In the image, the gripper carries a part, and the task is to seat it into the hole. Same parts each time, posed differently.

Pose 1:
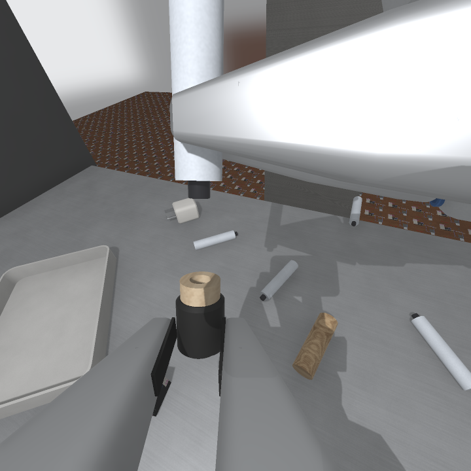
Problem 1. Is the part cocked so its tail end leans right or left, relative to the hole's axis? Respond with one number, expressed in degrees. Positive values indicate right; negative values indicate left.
0
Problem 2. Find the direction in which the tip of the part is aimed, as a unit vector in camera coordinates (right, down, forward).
[-0.02, 0.97, 0.23]
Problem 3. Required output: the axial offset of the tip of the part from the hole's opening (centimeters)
2.56

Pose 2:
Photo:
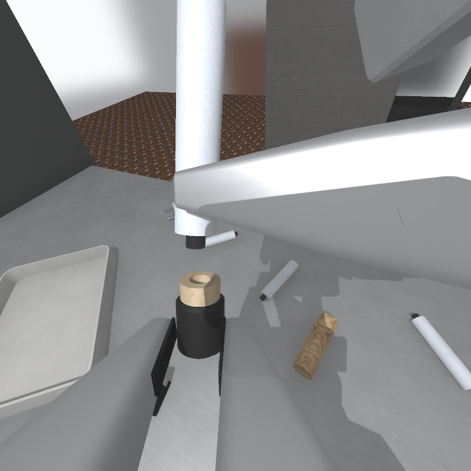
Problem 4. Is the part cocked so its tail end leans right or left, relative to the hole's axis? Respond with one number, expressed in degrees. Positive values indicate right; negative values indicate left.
2
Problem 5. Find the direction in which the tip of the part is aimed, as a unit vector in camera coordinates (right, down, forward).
[-0.06, 0.98, 0.18]
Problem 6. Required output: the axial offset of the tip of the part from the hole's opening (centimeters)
0.95

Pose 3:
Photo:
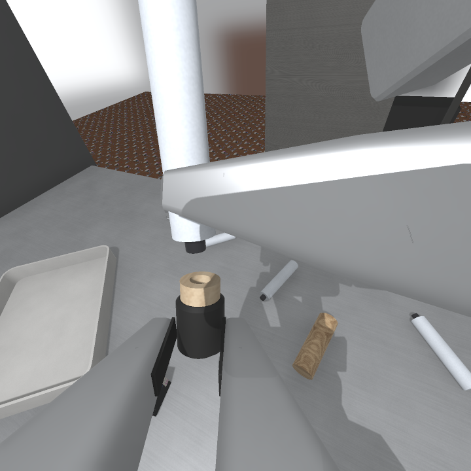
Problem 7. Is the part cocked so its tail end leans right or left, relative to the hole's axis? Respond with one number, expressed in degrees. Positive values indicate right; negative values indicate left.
-5
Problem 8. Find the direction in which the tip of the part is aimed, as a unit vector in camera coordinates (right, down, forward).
[0.06, 0.95, 0.29]
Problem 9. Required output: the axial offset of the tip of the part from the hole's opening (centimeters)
0.93

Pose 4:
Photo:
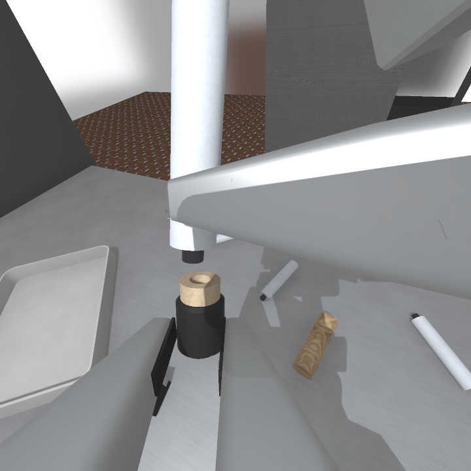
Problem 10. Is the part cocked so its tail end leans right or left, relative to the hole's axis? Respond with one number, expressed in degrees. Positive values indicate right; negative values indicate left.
3
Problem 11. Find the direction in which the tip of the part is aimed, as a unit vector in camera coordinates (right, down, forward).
[-0.07, 0.97, 0.22]
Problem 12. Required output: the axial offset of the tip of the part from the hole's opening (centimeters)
0.75

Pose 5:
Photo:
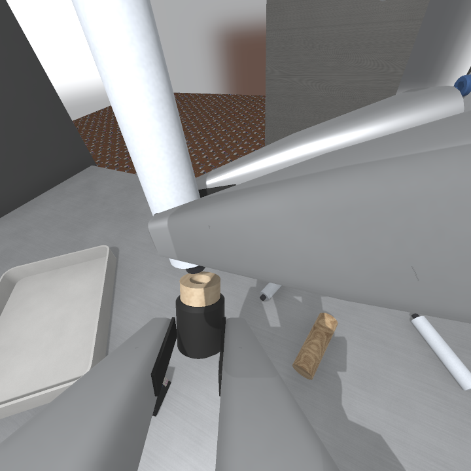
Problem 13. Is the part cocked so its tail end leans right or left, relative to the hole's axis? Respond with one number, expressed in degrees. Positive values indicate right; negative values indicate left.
-13
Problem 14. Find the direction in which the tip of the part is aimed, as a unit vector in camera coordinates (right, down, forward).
[0.16, 0.86, 0.49]
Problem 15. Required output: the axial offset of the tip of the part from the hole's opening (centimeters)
0.39

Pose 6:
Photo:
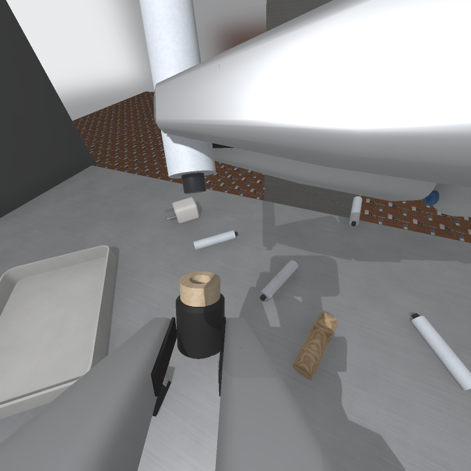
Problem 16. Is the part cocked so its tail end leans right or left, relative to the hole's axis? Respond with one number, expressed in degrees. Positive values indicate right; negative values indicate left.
-8
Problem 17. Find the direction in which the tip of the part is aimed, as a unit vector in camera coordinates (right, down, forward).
[0.13, 0.98, 0.15]
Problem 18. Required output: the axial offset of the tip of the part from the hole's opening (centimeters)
2.73

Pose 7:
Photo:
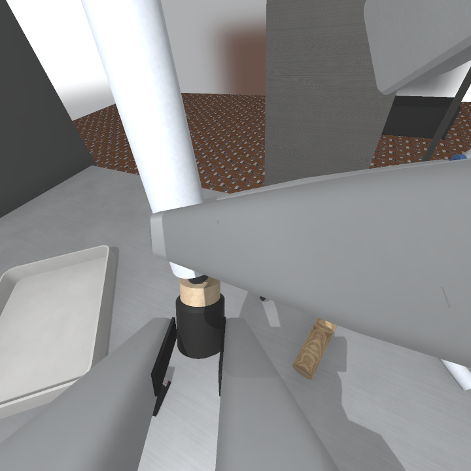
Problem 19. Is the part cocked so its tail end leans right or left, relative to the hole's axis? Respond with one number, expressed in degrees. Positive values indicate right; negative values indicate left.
-12
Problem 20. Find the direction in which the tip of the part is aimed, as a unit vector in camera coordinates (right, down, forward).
[0.14, 0.88, 0.46]
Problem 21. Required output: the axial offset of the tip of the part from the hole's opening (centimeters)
0.20
